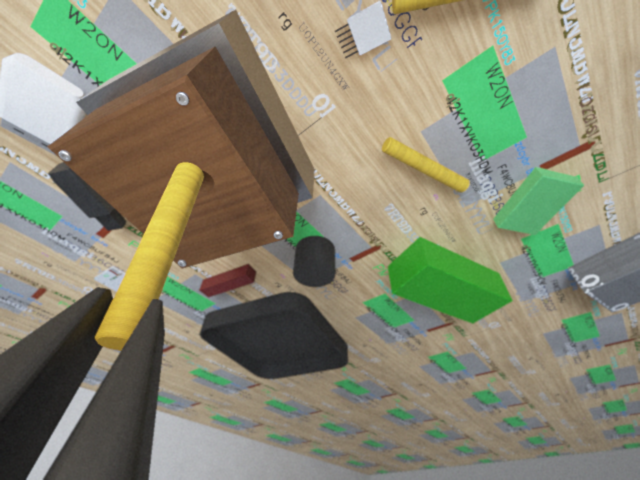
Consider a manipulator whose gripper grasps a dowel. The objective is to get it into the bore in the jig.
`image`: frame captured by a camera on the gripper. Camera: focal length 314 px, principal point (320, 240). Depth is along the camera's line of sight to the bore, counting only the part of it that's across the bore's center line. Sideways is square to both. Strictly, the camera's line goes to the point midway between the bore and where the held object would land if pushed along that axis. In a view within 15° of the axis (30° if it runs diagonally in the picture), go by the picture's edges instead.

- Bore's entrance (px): (201, 181)
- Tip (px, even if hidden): (190, 172)
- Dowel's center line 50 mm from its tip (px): (140, 291)
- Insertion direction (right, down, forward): [0.03, -0.70, 0.71]
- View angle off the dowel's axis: 42°
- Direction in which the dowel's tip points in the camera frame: [-0.01, -0.76, 0.65]
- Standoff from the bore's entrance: 16 mm
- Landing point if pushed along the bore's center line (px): (202, 151)
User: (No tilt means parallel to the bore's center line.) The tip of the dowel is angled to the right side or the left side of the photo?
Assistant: It is angled to the left side.
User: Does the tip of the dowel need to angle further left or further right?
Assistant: Further right
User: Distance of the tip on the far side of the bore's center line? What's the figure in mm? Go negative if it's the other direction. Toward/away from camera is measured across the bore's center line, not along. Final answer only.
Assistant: -14
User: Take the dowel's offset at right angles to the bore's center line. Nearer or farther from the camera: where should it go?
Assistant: farther
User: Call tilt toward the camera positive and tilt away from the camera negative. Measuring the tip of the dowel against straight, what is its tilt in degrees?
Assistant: +2°
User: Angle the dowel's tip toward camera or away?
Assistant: away
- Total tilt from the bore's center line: 5°
